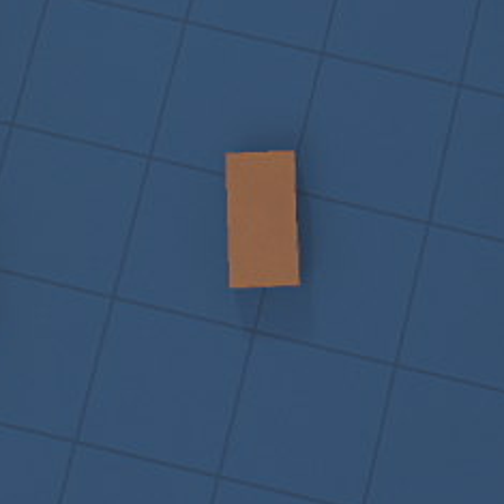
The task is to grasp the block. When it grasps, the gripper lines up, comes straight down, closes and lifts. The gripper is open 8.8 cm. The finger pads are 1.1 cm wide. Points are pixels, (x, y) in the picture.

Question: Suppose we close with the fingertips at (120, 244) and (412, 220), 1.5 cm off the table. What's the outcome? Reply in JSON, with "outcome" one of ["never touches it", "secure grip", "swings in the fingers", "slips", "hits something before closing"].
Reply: {"outcome": "never touches it"}
